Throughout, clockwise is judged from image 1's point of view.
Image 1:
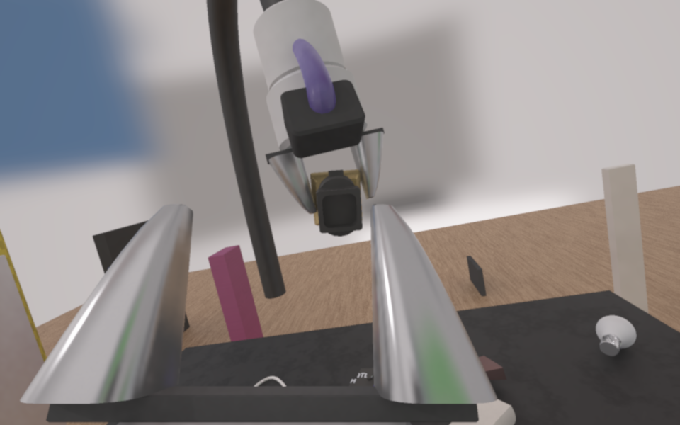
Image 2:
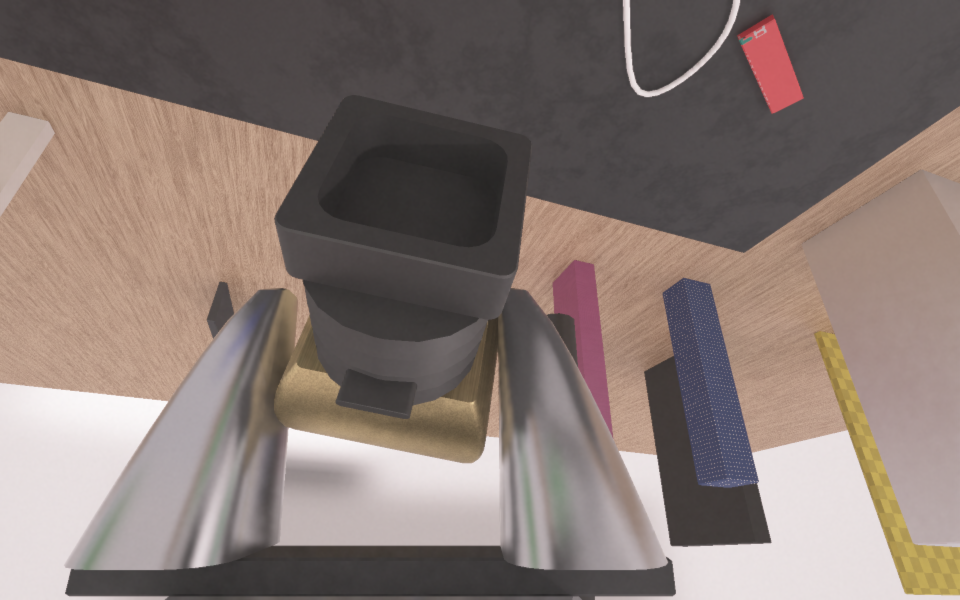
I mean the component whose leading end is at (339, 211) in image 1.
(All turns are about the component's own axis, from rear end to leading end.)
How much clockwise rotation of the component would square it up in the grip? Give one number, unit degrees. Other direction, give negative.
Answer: -8
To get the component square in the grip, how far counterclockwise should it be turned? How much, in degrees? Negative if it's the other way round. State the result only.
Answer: 8
